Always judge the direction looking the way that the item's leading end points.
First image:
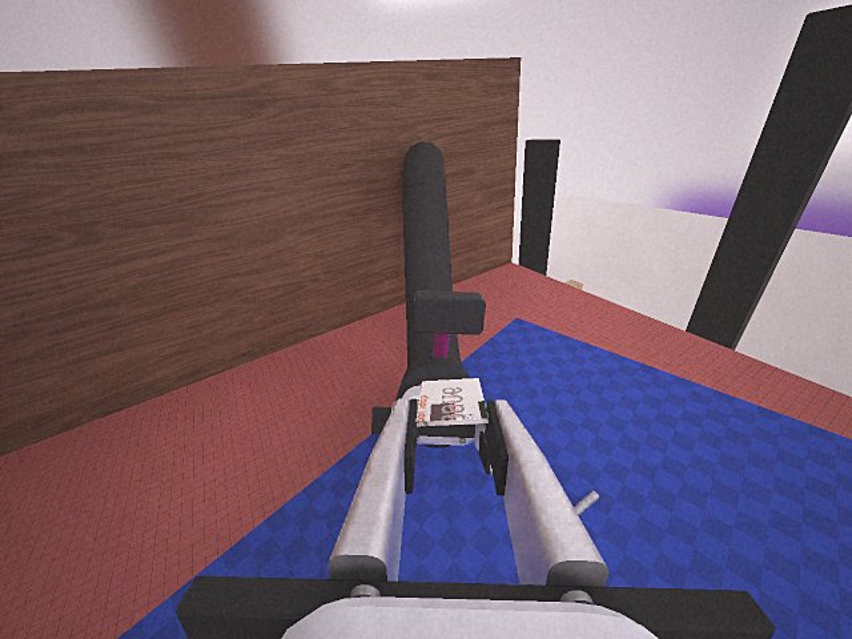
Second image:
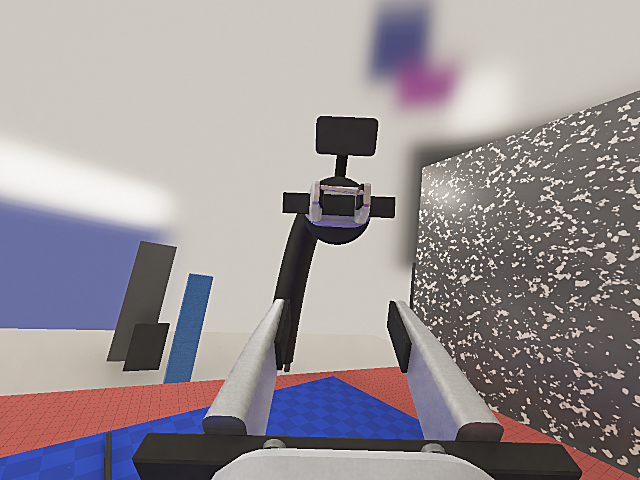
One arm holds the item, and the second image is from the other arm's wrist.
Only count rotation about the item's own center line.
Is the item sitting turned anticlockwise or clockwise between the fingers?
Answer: Anticlockwise
